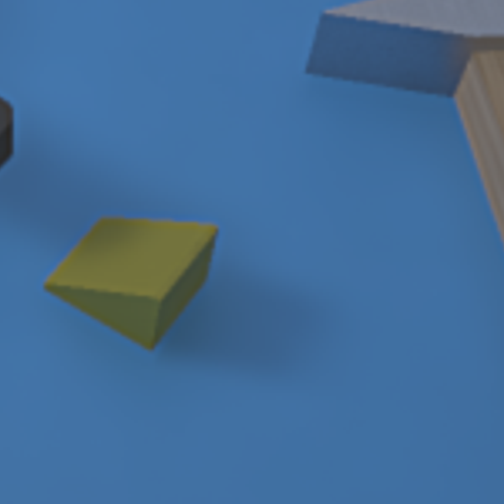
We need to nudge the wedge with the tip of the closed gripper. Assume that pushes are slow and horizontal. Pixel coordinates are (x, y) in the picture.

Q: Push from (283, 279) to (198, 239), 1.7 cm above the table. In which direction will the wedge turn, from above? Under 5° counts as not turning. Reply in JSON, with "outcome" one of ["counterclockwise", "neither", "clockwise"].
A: {"outcome": "counterclockwise"}
